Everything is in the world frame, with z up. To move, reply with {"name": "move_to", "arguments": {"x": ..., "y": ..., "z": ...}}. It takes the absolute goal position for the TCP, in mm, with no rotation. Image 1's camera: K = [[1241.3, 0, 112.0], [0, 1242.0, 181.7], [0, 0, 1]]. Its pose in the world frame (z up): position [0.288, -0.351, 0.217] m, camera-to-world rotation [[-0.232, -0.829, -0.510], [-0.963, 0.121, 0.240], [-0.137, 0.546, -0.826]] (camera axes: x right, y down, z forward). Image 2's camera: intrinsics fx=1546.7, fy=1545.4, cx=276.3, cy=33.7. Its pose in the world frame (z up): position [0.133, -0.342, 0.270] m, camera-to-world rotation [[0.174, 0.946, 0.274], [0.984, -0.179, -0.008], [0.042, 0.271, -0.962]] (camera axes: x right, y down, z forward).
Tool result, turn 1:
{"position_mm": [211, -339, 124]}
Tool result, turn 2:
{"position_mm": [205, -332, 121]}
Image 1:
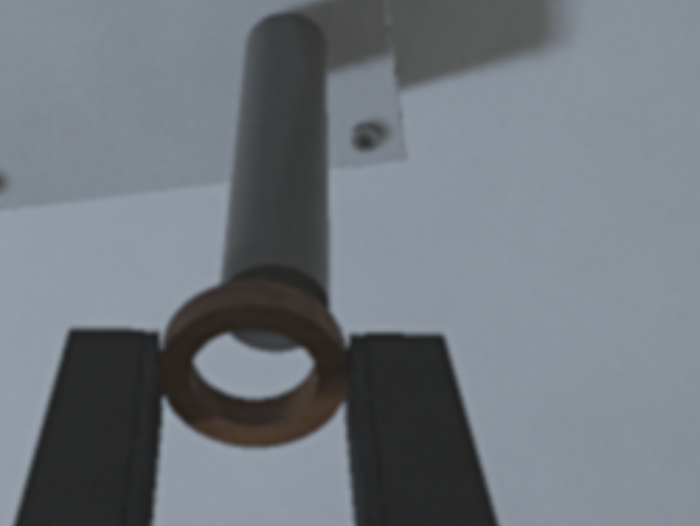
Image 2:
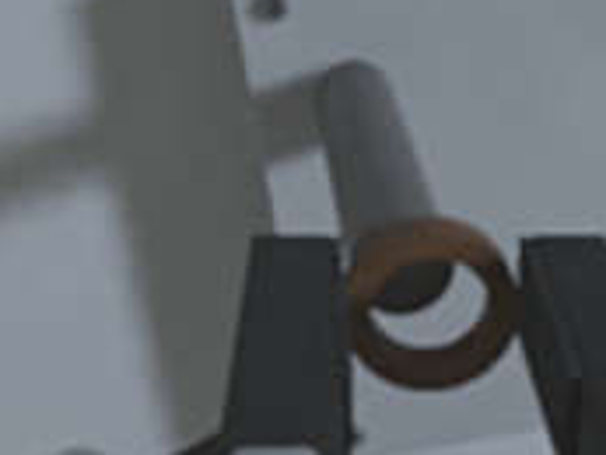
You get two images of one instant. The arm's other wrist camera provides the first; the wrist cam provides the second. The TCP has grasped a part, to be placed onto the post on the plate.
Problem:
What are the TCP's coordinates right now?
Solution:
[205, -332, 121]

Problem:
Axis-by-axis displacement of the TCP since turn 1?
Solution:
[-6, 7, -3]
